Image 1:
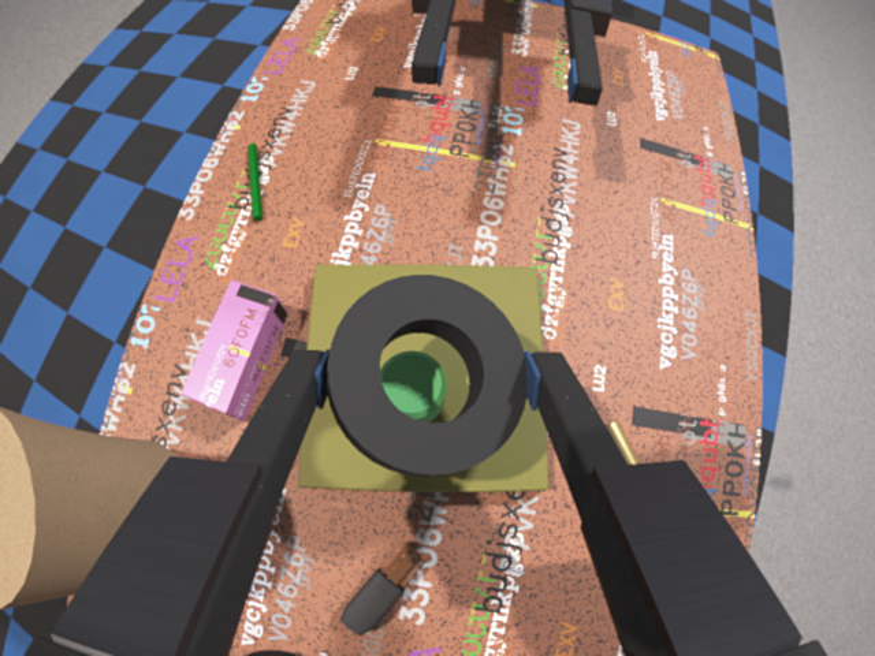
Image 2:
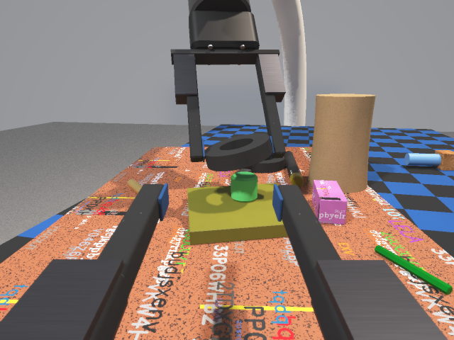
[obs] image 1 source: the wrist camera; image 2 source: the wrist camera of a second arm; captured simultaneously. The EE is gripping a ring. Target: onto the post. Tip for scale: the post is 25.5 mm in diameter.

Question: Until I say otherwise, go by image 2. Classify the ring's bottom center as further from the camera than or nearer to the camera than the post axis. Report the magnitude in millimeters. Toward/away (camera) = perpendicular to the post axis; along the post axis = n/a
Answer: 2 mm further
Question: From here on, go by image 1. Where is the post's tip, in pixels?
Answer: (411, 383)
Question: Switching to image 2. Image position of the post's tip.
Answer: (244, 175)
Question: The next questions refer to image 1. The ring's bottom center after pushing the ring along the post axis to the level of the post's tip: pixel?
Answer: (422, 390)
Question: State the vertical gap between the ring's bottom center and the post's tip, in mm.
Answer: 16
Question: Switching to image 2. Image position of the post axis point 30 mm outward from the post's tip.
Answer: (244, 143)
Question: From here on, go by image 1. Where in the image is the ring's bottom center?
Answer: (422, 380)
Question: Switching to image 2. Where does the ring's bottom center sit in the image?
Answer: (239, 158)
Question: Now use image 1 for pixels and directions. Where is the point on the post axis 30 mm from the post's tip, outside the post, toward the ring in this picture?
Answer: (408, 361)
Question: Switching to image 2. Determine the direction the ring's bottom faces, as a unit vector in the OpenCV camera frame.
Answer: [0.25, 0.92, 0.32]
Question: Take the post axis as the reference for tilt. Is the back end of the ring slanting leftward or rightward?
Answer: It slants leftward.
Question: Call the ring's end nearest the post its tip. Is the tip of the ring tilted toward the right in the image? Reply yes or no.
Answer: yes
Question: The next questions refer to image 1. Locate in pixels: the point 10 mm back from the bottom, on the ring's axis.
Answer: (429, 373)
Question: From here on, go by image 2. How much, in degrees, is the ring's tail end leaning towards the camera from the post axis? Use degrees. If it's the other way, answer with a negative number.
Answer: 3
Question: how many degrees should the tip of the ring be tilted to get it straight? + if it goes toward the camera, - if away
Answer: +3°
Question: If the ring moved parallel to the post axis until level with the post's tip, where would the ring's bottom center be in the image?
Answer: (239, 174)
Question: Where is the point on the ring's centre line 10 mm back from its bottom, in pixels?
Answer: (237, 148)
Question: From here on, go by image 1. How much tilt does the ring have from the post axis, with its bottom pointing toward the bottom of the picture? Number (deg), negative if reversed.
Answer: 0
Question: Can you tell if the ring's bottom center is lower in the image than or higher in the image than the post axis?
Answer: lower
